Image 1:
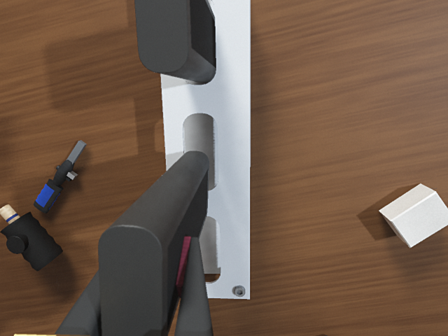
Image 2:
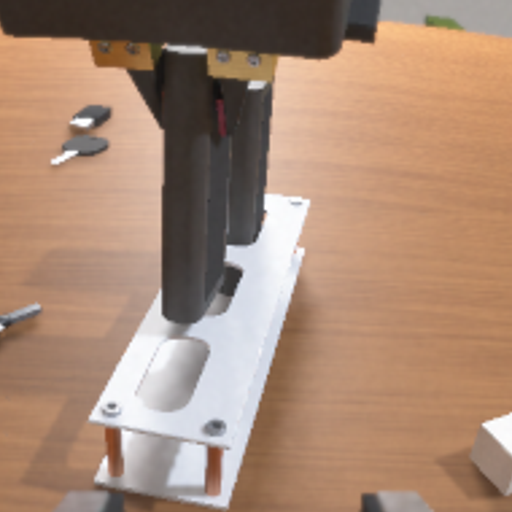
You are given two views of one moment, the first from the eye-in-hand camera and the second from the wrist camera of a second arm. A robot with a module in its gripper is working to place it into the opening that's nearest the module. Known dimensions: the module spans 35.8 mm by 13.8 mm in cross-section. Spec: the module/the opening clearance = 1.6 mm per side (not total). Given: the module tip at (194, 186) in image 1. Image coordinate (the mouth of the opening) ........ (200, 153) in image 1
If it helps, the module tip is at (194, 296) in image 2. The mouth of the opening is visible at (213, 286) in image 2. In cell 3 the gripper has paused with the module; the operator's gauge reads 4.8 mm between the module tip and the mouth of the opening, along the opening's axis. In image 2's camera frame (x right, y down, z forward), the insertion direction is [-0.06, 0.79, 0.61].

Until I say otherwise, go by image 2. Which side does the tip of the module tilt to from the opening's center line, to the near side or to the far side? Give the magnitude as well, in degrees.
0°
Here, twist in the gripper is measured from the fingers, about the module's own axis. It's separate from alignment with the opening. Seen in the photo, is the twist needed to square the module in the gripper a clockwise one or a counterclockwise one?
It's a counterclockwise twist.
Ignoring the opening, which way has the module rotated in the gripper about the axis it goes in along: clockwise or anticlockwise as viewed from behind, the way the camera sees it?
clockwise
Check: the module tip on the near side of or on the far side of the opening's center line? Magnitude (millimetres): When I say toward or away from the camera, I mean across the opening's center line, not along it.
Near side, 14.6 mm
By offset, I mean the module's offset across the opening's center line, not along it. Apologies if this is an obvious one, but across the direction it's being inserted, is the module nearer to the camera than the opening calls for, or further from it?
nearer
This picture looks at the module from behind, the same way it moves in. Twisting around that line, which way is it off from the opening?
Clockwise.
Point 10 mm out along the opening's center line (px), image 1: (197, 157)
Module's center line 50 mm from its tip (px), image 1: (171, 228)
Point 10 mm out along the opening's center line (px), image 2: (214, 262)
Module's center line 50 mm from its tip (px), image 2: (198, 160)
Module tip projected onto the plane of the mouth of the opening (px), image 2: (194, 308)
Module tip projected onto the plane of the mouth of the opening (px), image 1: (195, 184)
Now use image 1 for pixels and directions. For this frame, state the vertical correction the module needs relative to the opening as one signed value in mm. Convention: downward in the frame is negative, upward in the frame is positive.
+15.7 mm
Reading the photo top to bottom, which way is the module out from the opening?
Toward the bottom
